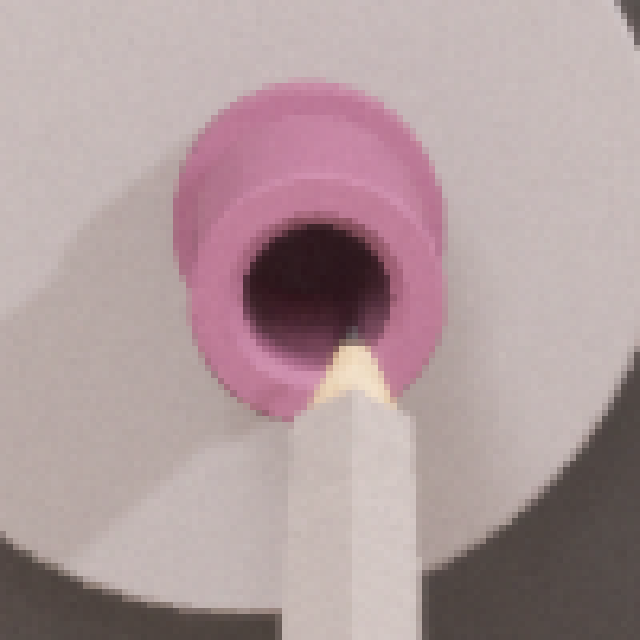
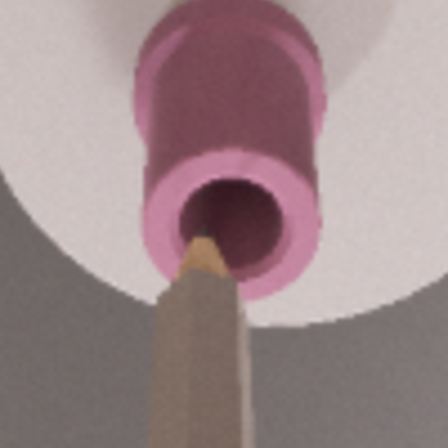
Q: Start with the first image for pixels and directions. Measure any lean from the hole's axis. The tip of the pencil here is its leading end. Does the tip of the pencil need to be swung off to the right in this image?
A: No.

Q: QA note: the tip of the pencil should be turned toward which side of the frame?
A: Left

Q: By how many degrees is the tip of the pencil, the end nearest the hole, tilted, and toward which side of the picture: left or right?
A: 2° to the right

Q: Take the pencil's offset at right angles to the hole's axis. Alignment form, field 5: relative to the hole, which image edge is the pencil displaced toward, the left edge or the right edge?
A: Right edge

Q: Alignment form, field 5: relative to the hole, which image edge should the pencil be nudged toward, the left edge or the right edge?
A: Left edge

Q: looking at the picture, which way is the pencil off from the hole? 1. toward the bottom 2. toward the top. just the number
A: 1

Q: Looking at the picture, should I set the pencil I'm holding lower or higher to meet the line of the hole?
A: higher

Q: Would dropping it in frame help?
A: No

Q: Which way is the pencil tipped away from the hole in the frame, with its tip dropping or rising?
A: rising

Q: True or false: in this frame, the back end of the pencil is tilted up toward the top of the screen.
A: False

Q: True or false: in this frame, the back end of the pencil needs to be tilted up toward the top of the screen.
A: True
